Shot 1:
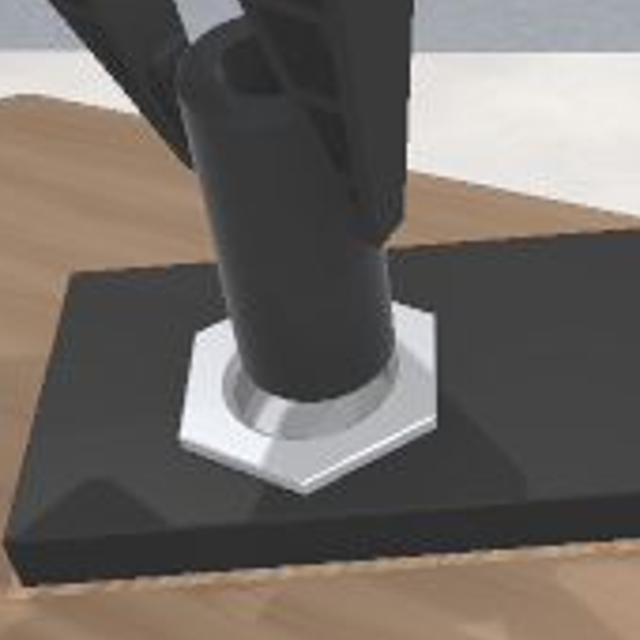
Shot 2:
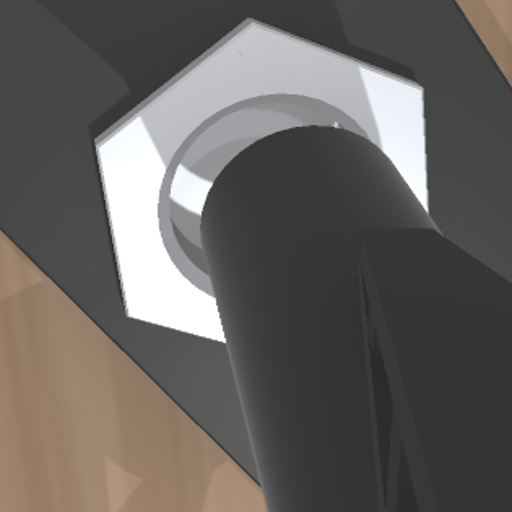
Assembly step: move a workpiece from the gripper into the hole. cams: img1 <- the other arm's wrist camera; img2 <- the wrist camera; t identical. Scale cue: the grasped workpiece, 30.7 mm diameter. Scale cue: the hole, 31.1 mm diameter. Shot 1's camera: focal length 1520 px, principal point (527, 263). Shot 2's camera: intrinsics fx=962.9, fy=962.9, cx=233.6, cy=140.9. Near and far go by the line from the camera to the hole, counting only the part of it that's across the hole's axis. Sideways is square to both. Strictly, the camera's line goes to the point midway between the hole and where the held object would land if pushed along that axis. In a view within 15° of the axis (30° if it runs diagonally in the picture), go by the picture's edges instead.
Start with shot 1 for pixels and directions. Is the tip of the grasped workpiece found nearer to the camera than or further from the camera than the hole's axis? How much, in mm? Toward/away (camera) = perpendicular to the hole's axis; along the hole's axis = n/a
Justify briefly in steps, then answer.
Shot 1: tip at (317, 341), hole at (310, 373)
Shot 2: tip at (304, 221), hole at (273, 204)
Let g be the gap along the axis, d the offset away from shot 1's camera, and s the offset to the right in shot 1
s ≈ 2.5 mm
In shot 1 it looks 5.8 mm out along the axis: 0.71 g + 0.7 d = 5.8
In shot 2 it looks 2.7 mm across the axis (right is positive): 0.93 d + 0.36 s = 2.7
Solving: g = 6.3 mm, d = 1.9 mm
Answer: 1.9 mm further
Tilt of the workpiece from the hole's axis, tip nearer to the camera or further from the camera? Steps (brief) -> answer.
Tip at (317, 341)
50 mm back along its center line: (283, 151)
If it were straight, that would be at (273, 138)
The difference has a component of 13.4 px nearer to the camera
At about 3.43 px/mm, that's 13.4 / 3.43 = 3.9 mm
Its tail end leans asin(3.9 / 50) = 4° that way, so its tip points further from the camera
Answer: Further
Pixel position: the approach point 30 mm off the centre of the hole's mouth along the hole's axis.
(285, 260)
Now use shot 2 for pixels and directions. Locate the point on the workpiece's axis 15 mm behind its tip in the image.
(329, 277)
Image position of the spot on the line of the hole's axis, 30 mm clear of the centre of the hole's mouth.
(329, 304)
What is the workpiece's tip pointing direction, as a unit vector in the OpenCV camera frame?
[-0.16, -0.42, 0.90]
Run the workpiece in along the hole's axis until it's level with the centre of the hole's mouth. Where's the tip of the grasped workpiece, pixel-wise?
(294, 204)
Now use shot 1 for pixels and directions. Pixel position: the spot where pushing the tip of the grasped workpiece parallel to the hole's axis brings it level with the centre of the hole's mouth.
(321, 363)
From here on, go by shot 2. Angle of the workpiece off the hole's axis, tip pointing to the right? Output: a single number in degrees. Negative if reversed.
+4
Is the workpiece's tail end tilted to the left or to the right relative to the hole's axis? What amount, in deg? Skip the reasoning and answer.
4 deg left
